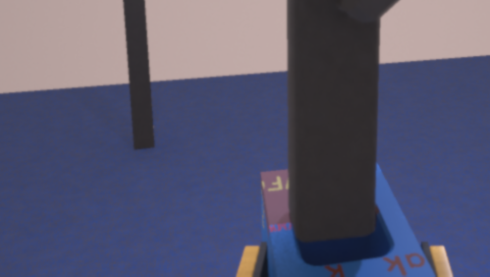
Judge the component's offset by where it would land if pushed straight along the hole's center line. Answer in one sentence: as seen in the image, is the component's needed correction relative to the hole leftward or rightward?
Its needed correction is rightward.
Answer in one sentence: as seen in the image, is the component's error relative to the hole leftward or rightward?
Its error is leftward.
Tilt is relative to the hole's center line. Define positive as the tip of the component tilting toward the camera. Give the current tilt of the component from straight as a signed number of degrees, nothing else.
9
